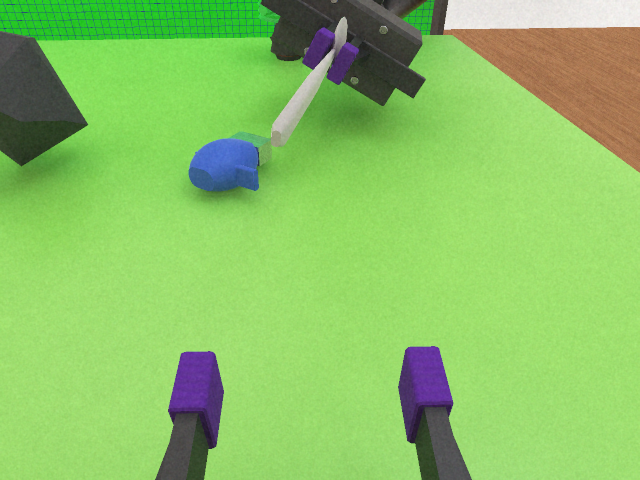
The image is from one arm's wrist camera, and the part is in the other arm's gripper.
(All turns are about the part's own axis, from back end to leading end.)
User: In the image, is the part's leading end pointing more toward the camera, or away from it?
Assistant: Toward
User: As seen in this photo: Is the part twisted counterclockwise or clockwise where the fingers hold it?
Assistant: Counterclockwise
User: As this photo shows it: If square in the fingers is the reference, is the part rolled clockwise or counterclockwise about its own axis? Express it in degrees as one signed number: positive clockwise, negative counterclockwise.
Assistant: -19
